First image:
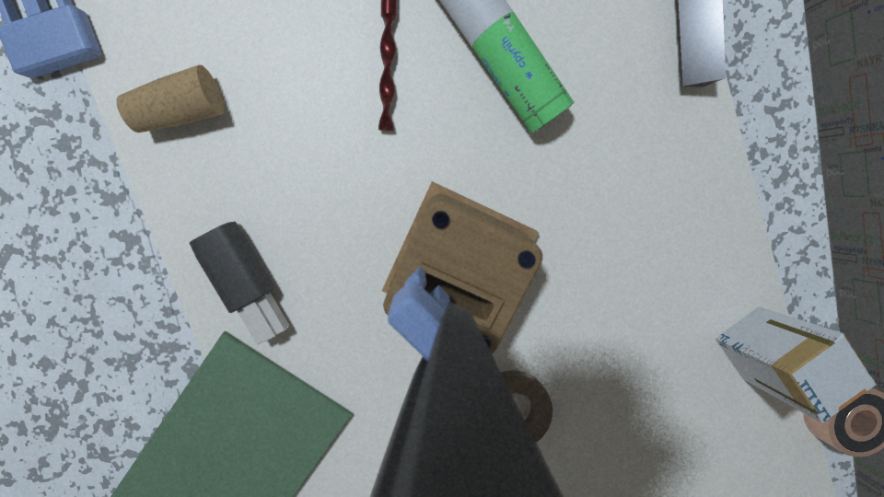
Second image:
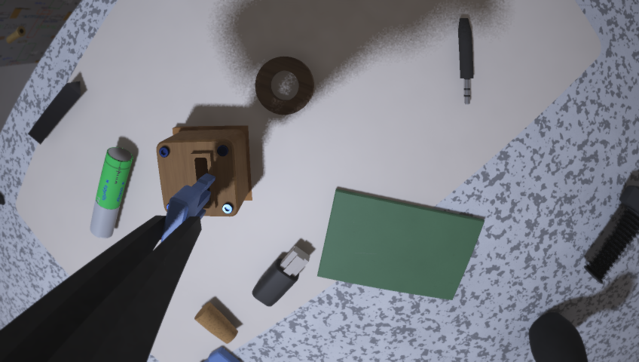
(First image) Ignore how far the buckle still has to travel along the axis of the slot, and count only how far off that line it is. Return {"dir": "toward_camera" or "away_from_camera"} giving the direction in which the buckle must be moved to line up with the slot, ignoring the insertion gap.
{"dir": "away_from_camera"}
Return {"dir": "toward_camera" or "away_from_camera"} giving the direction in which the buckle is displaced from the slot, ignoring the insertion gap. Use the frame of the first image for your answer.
{"dir": "toward_camera"}
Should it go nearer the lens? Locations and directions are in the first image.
No
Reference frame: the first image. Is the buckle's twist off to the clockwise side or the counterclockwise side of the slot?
clockwise
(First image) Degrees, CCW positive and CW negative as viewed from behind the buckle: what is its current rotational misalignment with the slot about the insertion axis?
-21°
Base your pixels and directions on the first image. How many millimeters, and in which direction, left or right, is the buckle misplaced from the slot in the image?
5.8 mm, left
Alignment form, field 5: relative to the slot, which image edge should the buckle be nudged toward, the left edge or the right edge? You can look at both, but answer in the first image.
Right edge
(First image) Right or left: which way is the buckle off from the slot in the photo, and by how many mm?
Left, 5.8 mm
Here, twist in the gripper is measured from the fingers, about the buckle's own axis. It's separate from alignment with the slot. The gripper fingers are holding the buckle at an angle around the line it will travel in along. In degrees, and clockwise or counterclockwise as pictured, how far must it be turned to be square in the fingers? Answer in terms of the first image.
21 degrees, counterclockwise
